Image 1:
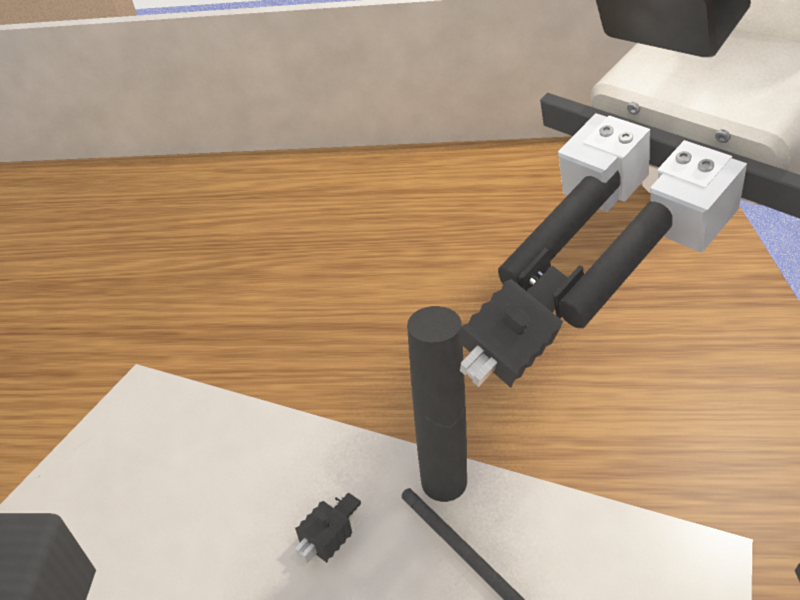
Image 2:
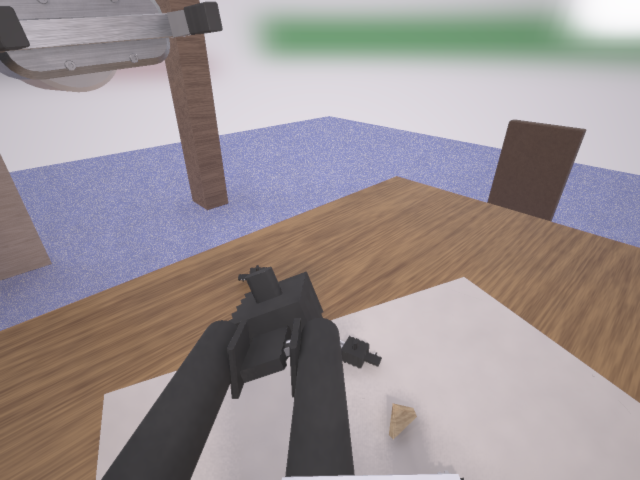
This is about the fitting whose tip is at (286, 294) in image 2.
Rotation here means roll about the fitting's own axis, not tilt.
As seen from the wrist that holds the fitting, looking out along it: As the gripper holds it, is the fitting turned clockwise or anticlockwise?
Anticlockwise
